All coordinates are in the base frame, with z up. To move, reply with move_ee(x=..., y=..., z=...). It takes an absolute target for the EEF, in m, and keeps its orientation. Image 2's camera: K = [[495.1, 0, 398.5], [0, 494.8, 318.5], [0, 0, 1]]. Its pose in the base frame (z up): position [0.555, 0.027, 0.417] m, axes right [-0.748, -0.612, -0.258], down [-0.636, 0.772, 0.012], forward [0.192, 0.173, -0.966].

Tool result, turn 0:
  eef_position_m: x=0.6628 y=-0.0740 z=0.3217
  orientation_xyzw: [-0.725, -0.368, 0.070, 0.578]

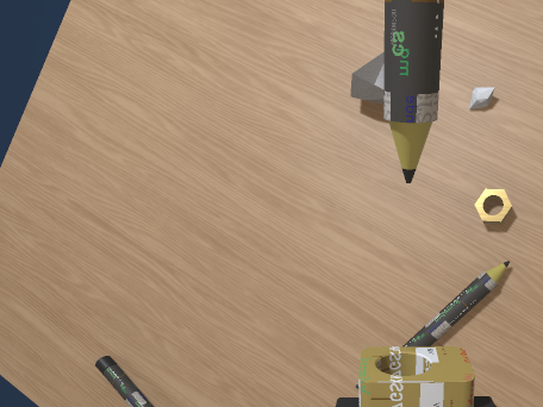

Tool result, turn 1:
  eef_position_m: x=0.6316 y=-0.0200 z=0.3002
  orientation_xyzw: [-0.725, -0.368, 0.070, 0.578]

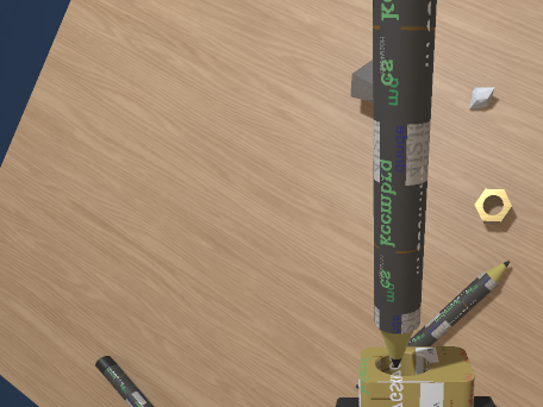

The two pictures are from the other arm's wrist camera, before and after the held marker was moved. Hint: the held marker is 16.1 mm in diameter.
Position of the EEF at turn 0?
x=0.6628 y=-0.0740 z=0.3217
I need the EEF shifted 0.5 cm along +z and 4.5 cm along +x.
move_ee(x=0.6766, y=-0.0200, z=0.3052)
